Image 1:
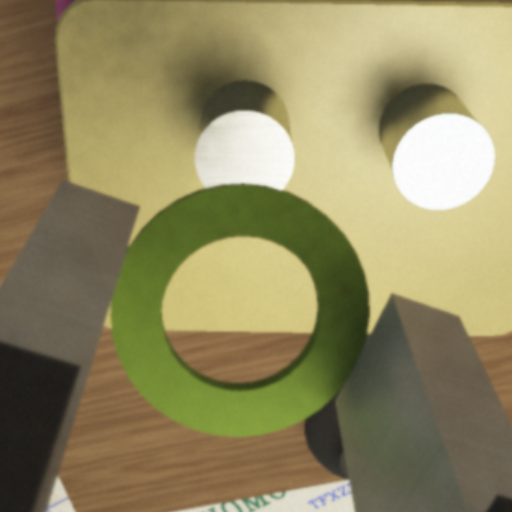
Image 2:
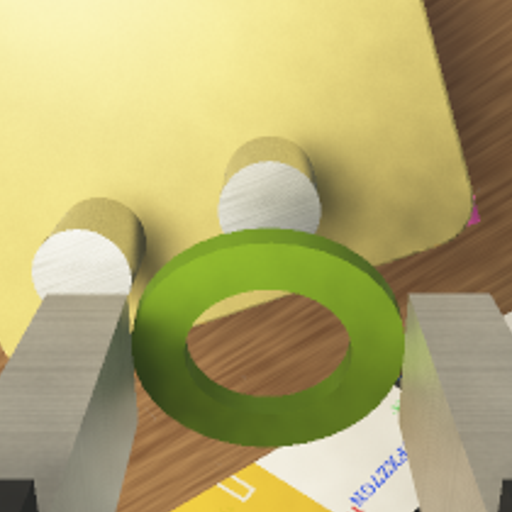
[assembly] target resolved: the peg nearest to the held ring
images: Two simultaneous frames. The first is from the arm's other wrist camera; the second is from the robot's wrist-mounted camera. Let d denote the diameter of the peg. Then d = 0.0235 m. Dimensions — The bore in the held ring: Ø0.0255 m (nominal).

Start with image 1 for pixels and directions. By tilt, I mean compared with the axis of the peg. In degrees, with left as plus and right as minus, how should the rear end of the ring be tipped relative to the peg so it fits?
+5°
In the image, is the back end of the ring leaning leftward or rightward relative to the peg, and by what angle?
Rightward, 5°
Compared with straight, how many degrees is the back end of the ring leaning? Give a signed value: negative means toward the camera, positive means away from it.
-15°
